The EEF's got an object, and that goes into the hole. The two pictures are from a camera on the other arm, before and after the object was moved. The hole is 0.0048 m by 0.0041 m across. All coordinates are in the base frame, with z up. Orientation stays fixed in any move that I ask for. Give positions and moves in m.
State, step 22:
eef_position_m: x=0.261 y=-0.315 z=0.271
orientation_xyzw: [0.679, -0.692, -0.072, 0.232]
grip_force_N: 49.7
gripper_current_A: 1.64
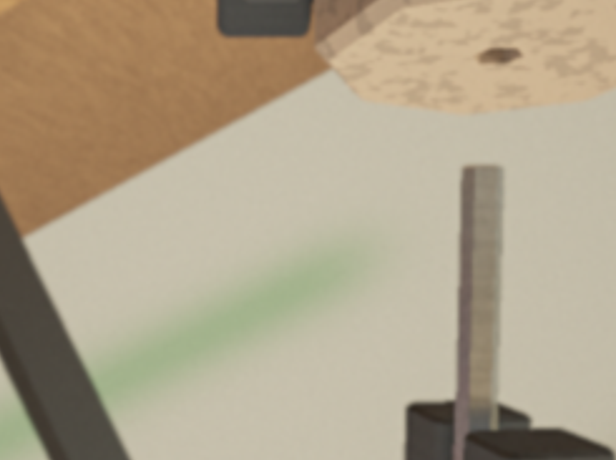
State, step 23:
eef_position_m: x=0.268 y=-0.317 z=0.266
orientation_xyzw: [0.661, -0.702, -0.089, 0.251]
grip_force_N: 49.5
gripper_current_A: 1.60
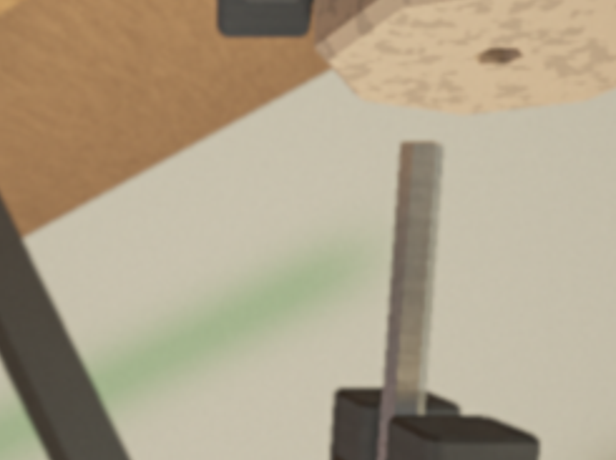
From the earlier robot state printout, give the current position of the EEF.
x=0.268 y=-0.317 z=0.266
